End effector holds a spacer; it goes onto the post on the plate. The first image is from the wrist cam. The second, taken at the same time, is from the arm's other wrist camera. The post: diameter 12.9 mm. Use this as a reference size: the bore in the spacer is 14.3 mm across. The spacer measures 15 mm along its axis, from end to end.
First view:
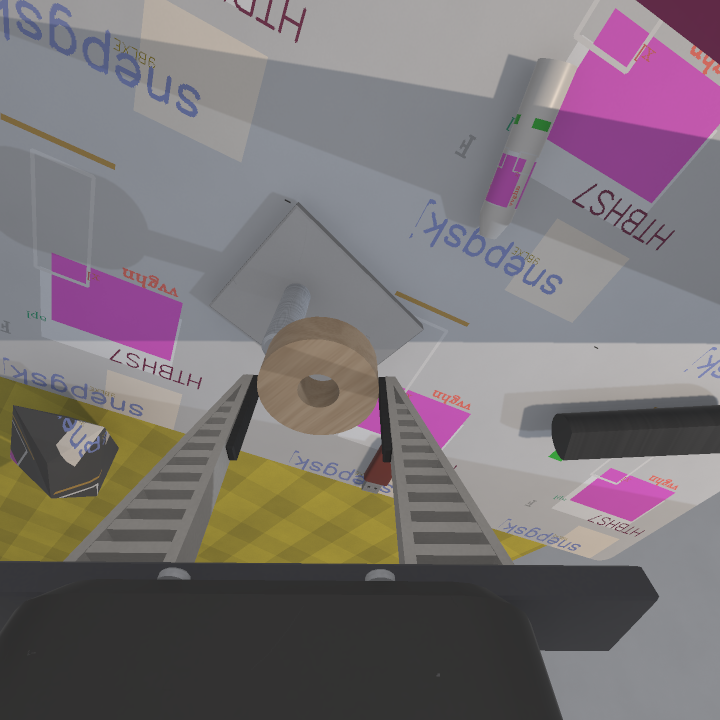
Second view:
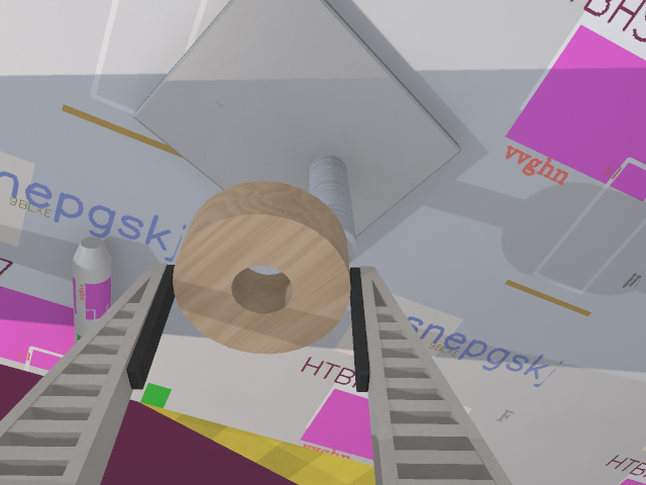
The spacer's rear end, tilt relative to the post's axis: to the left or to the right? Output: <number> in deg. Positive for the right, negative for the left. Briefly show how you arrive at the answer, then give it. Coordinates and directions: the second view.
Leading end at (267, 252)
10 mm back along its center line: (264, 276)
If it were straight, that would be at (265, 275)
The difference has a component of 0.8 px to the left
At about 4.17 px/mm, that's 0.8 / 4.17 = 0.2 mm
Its rear end leans asin(0.2 / 10) = 1° that way, so its leading end points to the right
=> -1
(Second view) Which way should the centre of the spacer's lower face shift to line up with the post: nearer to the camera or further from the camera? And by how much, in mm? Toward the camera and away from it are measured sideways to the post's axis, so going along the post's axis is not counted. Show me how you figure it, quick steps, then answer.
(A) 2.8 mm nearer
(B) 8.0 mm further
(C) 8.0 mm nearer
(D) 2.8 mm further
The second view: leading end at (267, 252), post at (333, 251)
The first view: leading end at (322, 365), post at (277, 349)
Let g be the gap along the axis, d the offset away from the second view's camera, and s the offset to the right in the second view
s ≈ -17.3 mm
In the second view it looks -0.9 mm out along the axis: 0.56 g + 0.82 d + 0.09 s = -0.9
In the first view it looks 0.2 mm out along the axis: 0.58 g - 0.76 d + 0.29 s = 0.2
Solving: g = 5.3 mm, d = -2.8 mm
=> D
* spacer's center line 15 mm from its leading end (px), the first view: (318, 390)
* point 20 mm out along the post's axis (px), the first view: (266, 381)
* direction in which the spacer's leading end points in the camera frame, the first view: [0.00, -0.56, 0.83]
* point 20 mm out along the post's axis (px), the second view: (337, 298)
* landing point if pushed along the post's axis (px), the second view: (268, 241)
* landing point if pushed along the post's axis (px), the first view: (323, 357)
